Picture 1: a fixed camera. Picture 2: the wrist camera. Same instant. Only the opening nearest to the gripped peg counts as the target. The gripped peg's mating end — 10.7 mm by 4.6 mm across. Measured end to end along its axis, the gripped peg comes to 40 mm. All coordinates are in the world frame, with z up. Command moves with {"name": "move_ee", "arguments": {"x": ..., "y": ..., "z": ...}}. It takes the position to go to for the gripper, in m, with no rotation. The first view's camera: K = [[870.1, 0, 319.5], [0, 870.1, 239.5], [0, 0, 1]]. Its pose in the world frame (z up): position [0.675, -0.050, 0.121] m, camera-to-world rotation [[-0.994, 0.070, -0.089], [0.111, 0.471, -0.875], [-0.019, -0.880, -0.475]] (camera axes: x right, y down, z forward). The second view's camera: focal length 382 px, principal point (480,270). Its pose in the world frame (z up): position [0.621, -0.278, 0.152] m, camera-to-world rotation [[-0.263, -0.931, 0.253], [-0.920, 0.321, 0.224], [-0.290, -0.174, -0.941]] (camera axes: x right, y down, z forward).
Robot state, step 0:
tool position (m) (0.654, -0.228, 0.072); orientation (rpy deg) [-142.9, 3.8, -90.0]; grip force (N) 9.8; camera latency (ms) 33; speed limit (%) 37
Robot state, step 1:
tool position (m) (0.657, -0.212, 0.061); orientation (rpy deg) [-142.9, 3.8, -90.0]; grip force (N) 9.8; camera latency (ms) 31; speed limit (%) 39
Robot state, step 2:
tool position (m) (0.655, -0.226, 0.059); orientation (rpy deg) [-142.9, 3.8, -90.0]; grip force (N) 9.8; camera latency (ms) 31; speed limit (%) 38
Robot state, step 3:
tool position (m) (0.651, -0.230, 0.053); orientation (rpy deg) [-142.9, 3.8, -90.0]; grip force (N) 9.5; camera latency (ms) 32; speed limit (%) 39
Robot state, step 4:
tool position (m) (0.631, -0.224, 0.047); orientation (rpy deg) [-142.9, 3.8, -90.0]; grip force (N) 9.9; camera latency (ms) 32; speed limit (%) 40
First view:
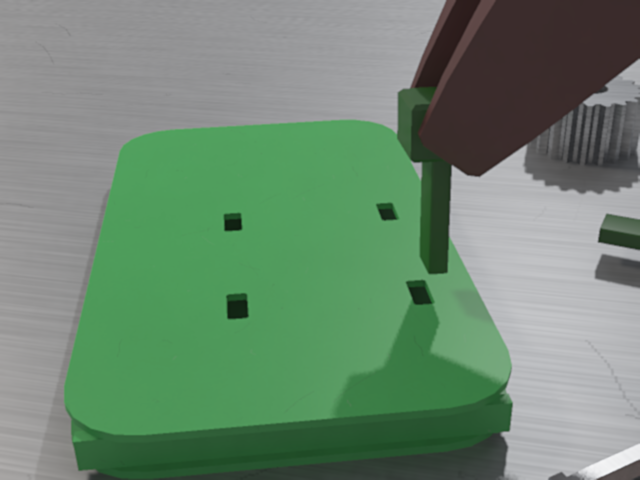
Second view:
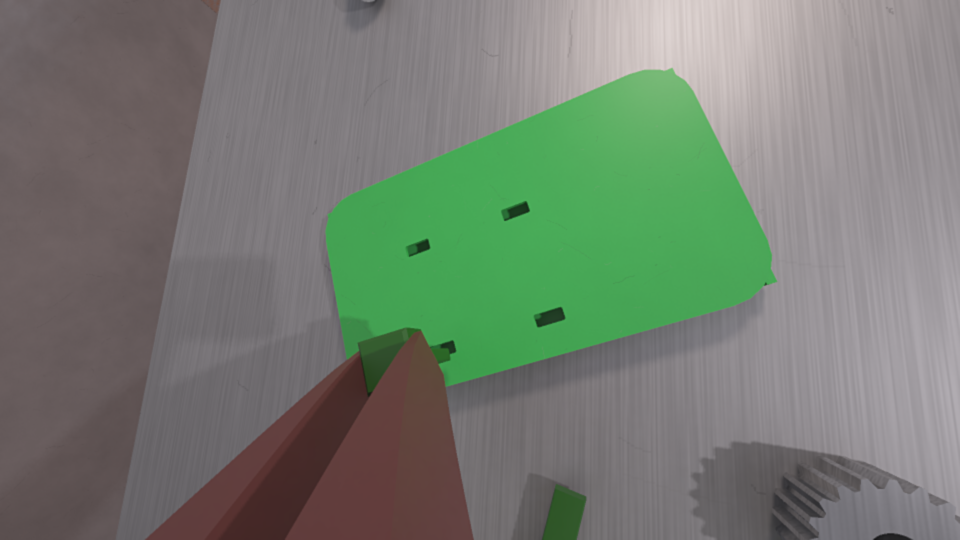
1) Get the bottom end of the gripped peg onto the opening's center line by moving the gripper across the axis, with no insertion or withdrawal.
{"name": "move_ee", "arguments": {"x": 0.634, "y": -0.224, "z": 0.047}}

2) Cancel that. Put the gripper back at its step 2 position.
{"name": "move_ee", "arguments": {"x": 0.655, "y": -0.226, "z": 0.059}}

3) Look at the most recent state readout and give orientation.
[-142.9, 3.8, -90.0]

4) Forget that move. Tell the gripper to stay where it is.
{"name": "move_ee", "arguments": {"x": 0.631, "y": -0.224, "z": 0.047}}
